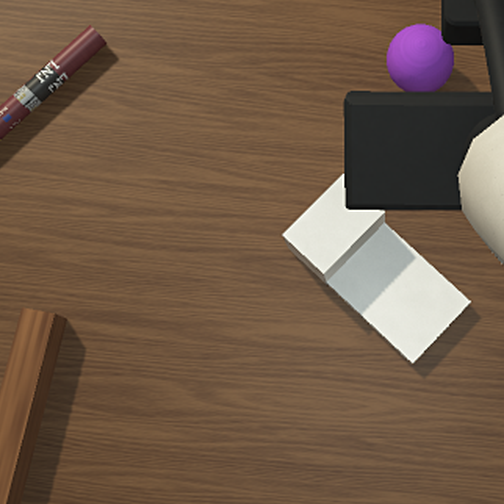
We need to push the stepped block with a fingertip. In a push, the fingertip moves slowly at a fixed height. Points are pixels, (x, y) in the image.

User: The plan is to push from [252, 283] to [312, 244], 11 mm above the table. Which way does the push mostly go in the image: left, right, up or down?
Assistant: right

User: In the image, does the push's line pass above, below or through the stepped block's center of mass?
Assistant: Above it

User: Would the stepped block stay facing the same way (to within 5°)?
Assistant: No
